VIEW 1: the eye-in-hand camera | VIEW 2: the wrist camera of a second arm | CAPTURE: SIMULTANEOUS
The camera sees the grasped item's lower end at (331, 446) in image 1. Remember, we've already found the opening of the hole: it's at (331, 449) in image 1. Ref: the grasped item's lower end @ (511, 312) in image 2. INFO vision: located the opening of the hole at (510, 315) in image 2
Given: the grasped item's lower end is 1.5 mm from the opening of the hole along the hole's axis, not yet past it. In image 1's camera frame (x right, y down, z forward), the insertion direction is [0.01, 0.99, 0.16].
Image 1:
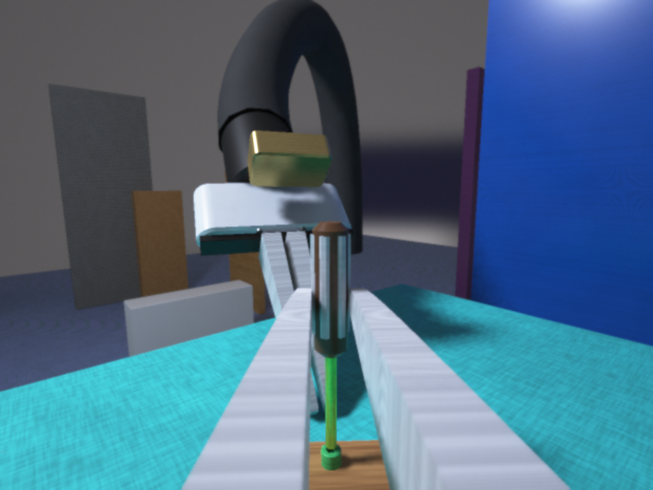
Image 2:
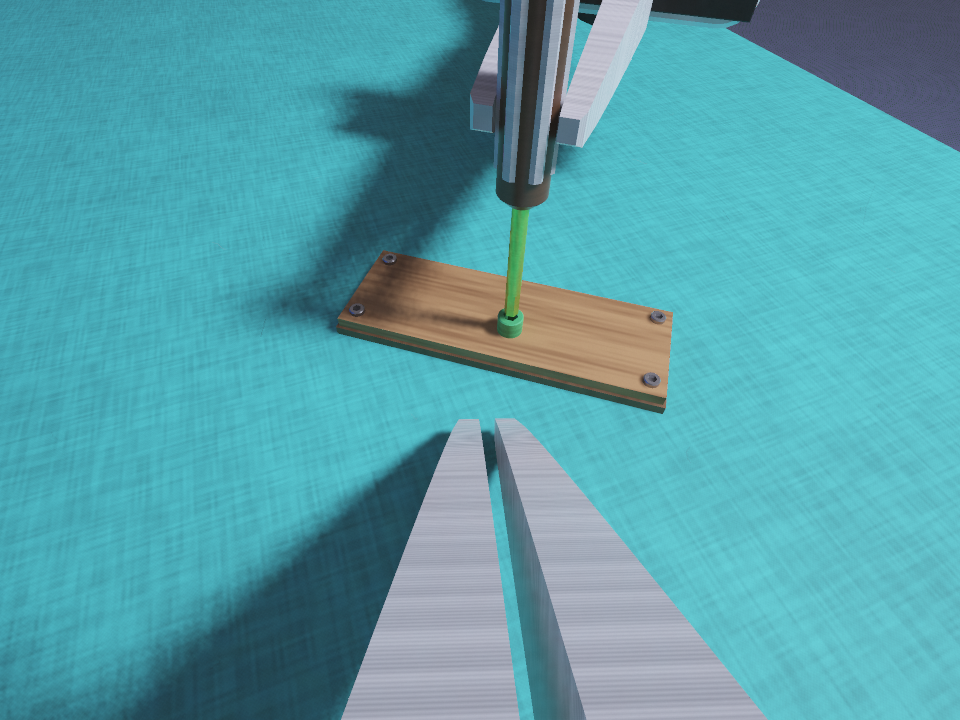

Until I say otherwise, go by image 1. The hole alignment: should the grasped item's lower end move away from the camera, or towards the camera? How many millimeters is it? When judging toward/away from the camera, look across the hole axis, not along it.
0.0 mm

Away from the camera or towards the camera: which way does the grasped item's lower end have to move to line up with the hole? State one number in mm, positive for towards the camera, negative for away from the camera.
0.0

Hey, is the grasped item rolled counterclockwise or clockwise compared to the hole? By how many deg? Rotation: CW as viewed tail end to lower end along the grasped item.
0°

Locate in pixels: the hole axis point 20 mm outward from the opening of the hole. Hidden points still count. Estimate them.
(331, 408)

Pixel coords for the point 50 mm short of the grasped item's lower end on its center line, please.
(330, 342)

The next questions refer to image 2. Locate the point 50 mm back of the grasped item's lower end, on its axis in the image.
(522, 184)

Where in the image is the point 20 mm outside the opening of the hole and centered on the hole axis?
(514, 272)

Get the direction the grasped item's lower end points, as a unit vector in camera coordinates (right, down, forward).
[-0.02, 0.63, 0.78]

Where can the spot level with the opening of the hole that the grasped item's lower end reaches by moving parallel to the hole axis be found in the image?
(510, 315)

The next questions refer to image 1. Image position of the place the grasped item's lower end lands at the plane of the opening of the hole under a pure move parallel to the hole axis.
(331, 449)
